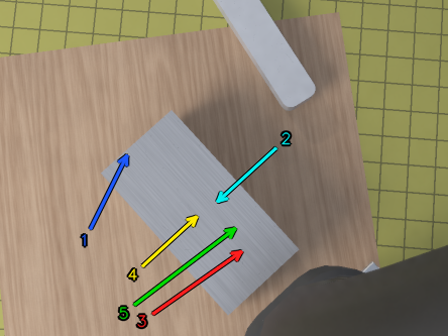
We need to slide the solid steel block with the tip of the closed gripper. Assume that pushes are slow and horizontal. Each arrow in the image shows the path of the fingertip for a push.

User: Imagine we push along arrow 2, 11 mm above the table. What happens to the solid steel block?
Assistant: It slides along with almost no turn.
